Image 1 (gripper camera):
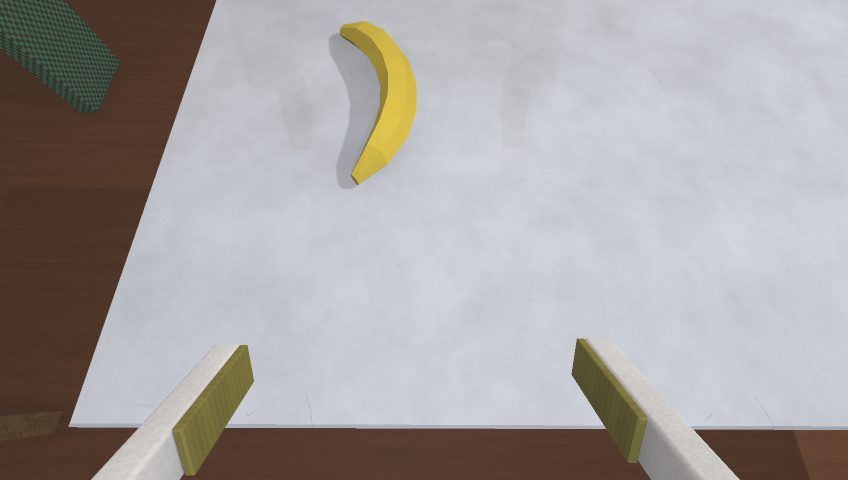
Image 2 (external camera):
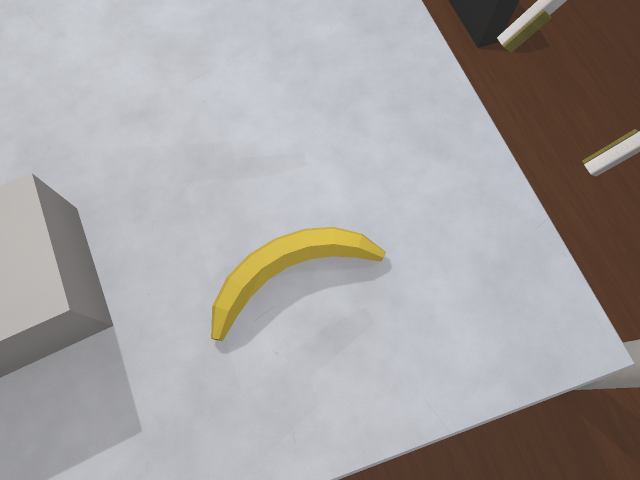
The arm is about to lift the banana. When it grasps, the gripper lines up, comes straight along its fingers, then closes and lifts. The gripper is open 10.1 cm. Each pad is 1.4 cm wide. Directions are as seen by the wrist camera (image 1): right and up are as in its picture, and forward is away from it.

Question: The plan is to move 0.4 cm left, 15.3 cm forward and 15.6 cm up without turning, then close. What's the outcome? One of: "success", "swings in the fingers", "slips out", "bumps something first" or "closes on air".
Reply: success

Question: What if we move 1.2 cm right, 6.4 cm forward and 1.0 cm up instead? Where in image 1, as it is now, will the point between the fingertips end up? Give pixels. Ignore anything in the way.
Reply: (442, 295)

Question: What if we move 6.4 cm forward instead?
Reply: (417, 315)

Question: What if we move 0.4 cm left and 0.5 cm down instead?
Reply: (402, 374)

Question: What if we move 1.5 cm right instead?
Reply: (460, 359)

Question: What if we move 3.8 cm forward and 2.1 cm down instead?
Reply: (416, 377)

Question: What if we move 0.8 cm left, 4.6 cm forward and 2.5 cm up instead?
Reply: (400, 266)

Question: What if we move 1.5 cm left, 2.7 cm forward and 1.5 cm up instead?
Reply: (378, 297)
